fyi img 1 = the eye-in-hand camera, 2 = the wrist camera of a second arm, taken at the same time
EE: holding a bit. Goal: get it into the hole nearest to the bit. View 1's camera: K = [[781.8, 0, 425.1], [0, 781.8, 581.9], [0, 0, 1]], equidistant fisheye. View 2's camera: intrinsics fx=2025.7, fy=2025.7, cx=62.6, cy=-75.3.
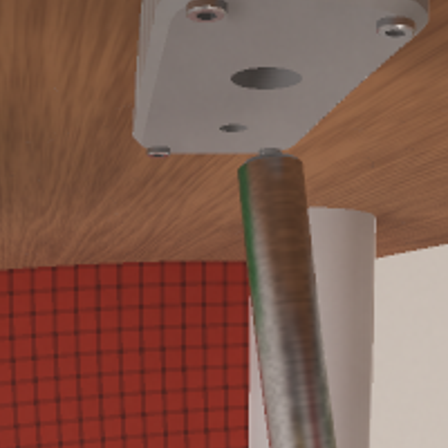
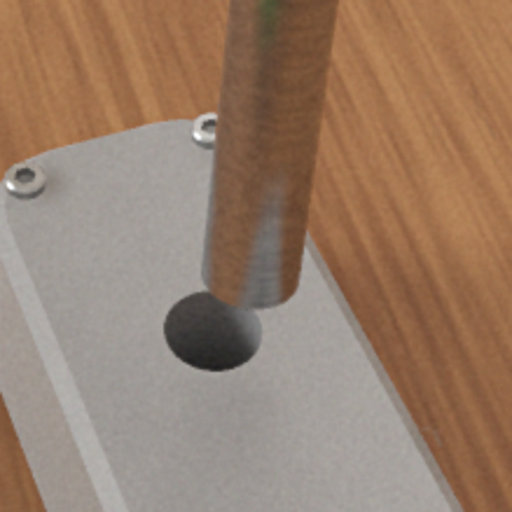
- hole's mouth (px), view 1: (266, 78)
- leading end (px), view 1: (269, 161)
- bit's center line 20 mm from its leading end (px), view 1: (282, 285)
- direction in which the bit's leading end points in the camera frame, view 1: [-0.12, -0.97, -0.22]
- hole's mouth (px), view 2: (213, 330)
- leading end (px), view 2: (249, 282)
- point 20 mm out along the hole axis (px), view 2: (222, 208)
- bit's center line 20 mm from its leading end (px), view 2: (268, 128)
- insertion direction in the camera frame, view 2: [0.00, 0.74, 0.67]
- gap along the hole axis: 12.4 mm
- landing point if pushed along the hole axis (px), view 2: (242, 355)
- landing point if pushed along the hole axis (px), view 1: (271, 87)
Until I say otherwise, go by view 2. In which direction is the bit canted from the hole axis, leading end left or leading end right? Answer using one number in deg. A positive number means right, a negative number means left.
-1
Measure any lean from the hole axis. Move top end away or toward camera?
toward
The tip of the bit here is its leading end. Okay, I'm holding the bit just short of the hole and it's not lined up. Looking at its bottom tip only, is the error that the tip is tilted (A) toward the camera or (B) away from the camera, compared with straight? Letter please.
A
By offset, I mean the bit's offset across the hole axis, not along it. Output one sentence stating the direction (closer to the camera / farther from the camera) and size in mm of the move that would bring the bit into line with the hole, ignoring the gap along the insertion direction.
Move it 2.8 mm farther from the camera.
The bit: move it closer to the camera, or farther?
Farther
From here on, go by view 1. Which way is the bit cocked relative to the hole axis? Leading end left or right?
left
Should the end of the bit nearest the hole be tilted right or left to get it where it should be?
right
